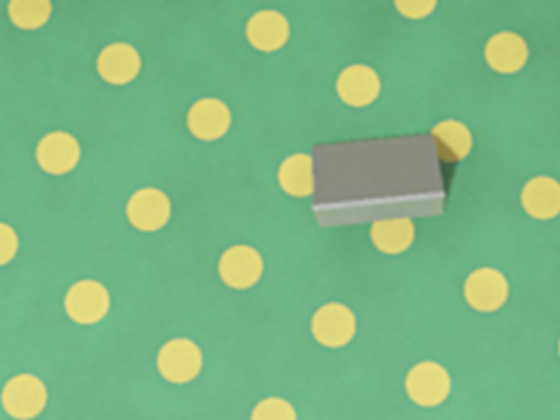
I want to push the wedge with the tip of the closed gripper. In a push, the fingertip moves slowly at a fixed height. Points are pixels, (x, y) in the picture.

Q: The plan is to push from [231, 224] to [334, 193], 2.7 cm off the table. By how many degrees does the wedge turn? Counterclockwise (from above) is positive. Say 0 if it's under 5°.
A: 0
